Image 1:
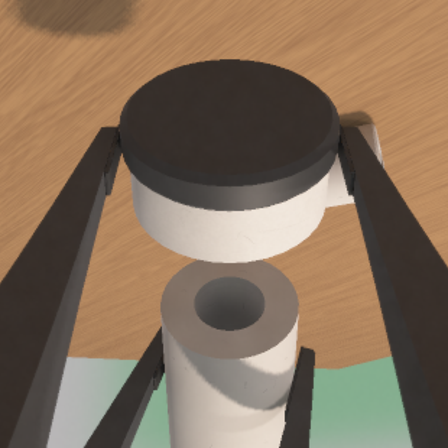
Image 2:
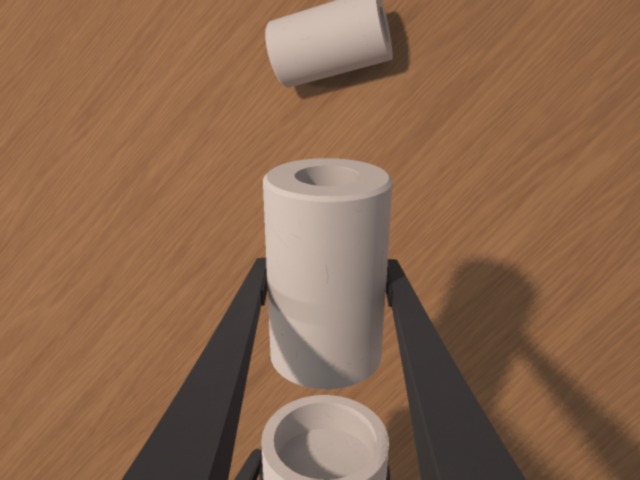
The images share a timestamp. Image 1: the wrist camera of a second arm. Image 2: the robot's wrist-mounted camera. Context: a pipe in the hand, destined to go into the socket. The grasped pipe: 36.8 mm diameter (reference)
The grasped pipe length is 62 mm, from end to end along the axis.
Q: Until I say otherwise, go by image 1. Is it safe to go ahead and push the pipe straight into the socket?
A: Yes. It's lined up and straight, so guide it straight in.
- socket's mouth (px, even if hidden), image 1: x=229, y=194
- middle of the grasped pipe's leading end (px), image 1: x=229, y=302
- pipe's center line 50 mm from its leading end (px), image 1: x=229, y=417
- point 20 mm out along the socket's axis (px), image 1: x=229, y=254
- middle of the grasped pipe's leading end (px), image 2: x=325, y=352
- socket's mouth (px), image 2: x=325, y=437
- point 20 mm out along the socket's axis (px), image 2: x=325, y=394
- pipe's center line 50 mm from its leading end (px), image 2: x=327, y=213
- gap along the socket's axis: 37.7 mm
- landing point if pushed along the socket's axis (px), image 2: x=325, y=437
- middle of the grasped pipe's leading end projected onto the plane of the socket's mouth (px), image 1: x=229, y=193
